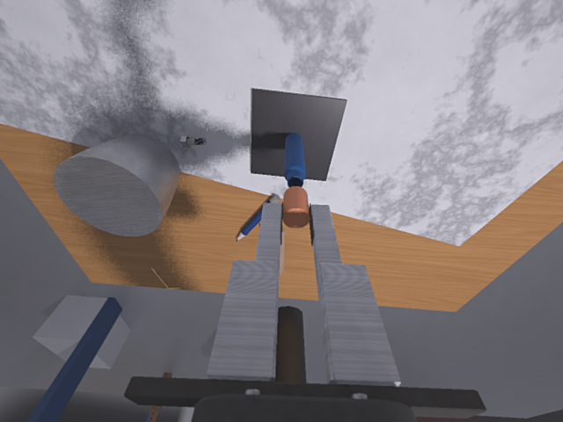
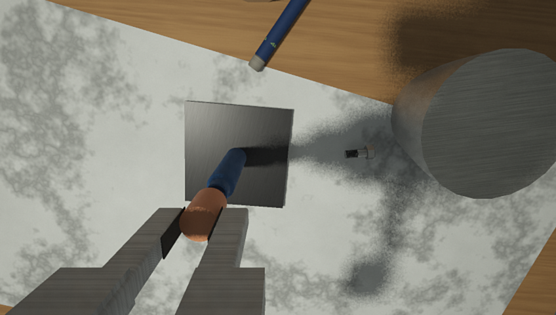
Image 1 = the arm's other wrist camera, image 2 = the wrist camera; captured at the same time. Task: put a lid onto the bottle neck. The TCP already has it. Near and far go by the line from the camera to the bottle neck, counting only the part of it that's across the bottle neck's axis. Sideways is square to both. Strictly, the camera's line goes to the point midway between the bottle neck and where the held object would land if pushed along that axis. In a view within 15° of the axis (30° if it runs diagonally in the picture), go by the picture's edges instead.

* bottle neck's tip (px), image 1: (295, 183)
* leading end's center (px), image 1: (295, 196)
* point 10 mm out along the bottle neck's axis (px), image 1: (295, 189)
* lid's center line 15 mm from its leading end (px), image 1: (295, 208)
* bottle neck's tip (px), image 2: (216, 193)
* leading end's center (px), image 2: (210, 202)
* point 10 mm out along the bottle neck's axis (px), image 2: (213, 200)
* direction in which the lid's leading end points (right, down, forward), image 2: [0.00, -0.27, 0.96]
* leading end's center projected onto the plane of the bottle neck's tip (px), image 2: (216, 191)
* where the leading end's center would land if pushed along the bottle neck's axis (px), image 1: (295, 184)

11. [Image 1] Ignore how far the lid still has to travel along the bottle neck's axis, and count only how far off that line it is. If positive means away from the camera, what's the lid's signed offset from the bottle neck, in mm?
+1.3 mm

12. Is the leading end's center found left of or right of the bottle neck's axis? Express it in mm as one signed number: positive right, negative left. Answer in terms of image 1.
-0.2

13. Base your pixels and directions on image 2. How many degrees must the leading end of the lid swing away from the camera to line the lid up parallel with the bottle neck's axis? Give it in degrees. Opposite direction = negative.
0
